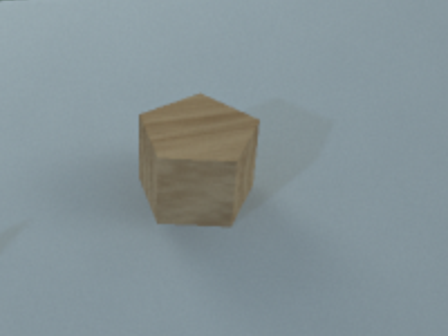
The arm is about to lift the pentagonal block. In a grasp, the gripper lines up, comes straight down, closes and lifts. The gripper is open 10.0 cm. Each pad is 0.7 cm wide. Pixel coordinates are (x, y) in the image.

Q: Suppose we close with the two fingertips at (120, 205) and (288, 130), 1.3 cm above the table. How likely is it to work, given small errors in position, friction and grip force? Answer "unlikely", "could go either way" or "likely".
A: likely
